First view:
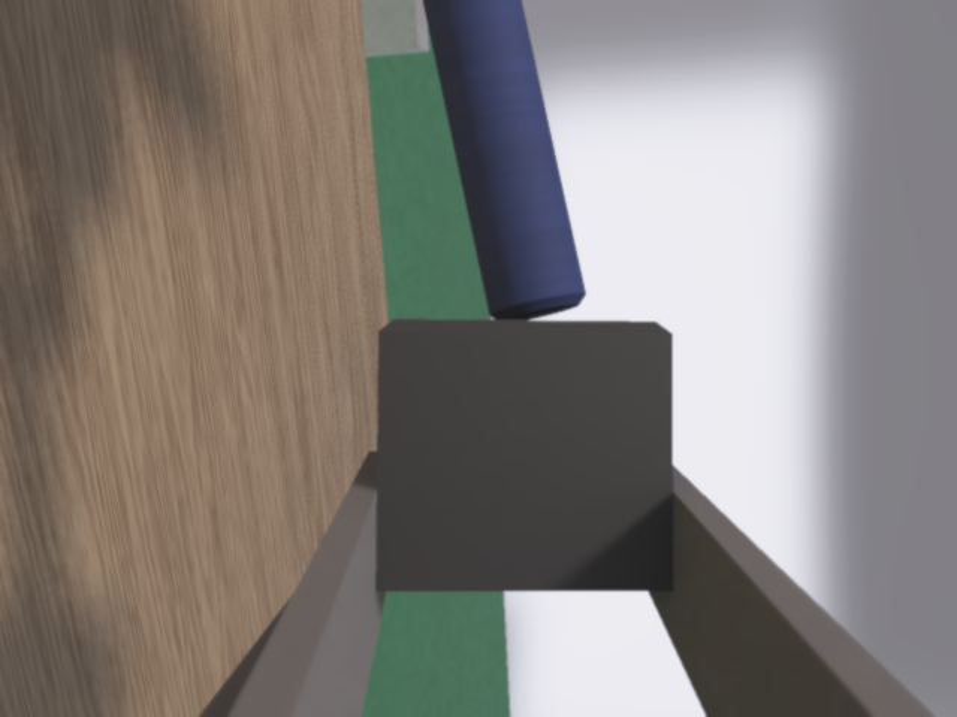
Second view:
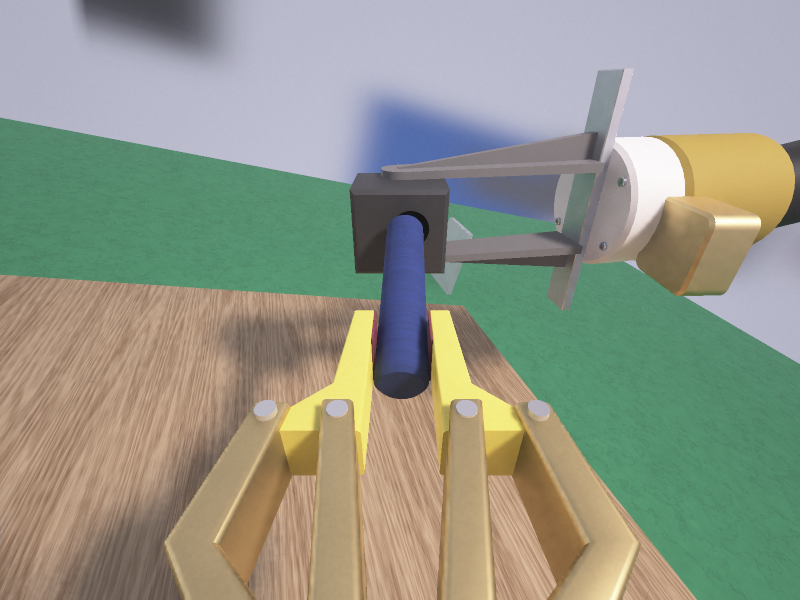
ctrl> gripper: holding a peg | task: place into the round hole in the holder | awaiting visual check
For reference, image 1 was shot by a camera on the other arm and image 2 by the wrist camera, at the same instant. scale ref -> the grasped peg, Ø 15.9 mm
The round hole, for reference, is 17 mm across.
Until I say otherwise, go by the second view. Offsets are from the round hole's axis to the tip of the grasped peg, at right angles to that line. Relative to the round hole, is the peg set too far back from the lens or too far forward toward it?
Too far forward toward the lens, 1.1 mm.
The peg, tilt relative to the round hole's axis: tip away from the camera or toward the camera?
Toward
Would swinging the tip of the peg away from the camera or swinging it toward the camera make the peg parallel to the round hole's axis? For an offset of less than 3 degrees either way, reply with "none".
Away
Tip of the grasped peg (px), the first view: (539, 313)
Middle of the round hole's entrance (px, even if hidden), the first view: (534, 328)
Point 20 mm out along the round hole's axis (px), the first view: (535, 202)
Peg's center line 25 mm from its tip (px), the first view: (507, 164)
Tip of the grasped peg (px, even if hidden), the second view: (405, 229)
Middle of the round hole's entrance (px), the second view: (410, 229)
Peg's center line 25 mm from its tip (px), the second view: (404, 262)
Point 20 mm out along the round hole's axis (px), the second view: (411, 246)
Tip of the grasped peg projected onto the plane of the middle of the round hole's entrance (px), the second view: (405, 227)
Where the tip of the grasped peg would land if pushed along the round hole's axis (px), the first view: (539, 329)
